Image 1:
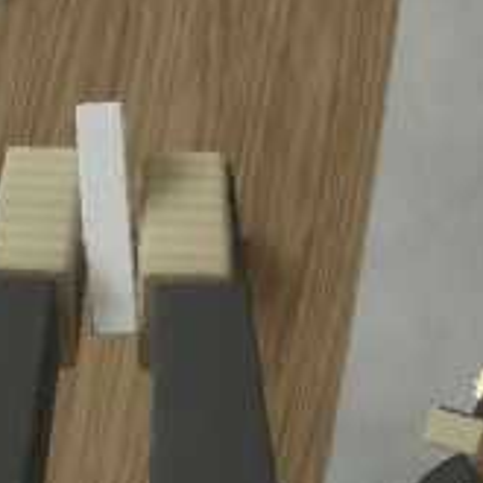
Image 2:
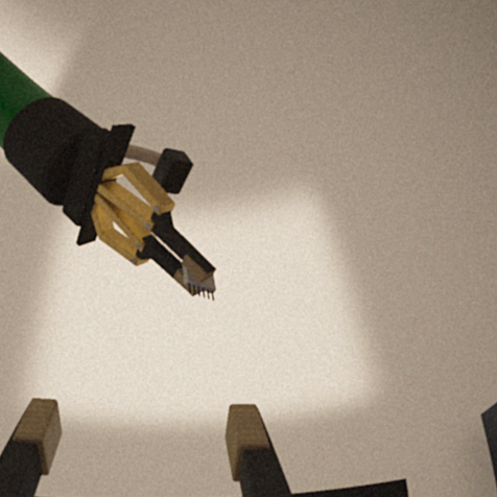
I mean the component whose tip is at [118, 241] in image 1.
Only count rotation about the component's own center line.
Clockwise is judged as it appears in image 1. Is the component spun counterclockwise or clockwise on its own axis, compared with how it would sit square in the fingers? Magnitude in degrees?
Counterclockwise, 6°

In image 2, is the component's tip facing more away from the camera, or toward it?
Toward

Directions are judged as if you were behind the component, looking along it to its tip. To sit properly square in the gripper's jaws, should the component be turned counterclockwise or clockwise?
Clockwise

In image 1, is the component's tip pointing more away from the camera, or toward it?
Away
